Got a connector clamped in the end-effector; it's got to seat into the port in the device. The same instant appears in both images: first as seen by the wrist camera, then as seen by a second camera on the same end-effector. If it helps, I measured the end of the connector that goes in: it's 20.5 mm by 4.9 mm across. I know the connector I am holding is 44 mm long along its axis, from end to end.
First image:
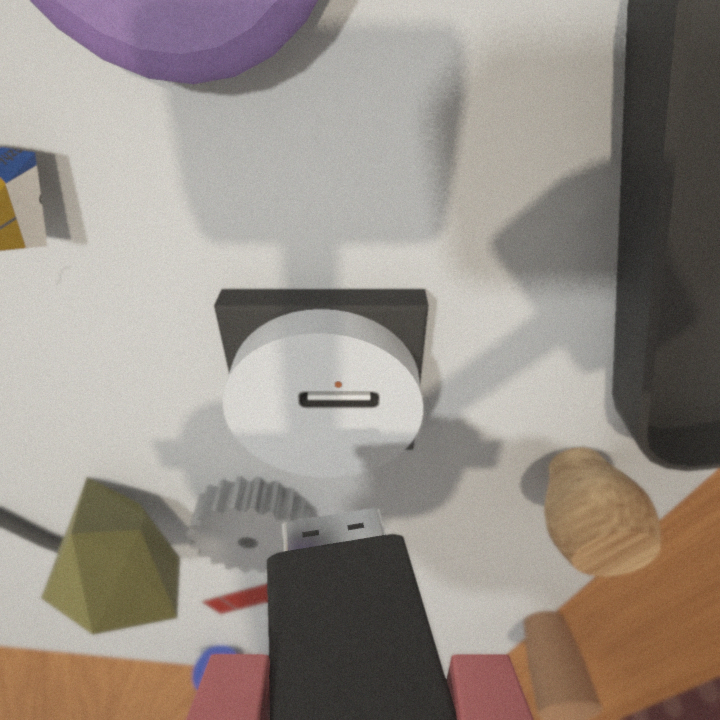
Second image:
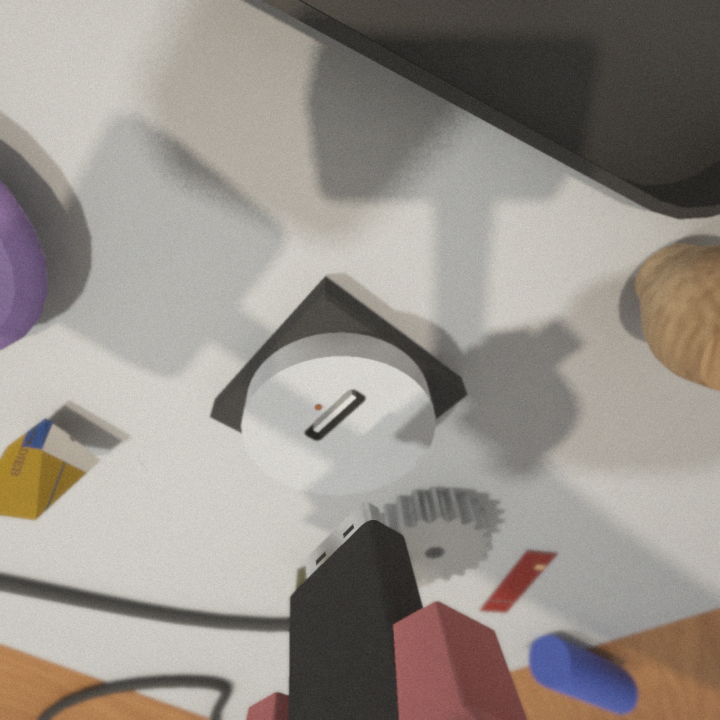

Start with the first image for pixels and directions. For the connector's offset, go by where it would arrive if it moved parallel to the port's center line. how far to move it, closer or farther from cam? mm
closer, 1.8 mm
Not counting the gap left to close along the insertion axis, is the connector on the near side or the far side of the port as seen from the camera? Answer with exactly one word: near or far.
far
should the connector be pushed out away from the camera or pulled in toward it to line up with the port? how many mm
pulled in toward the camera, 1.8 mm
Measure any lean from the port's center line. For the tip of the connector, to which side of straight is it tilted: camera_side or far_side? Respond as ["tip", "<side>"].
["tip", "far_side"]
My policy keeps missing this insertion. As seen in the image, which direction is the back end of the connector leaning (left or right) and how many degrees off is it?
Right, 10.1 degrees
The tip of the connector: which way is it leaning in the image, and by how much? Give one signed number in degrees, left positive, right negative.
10.1°
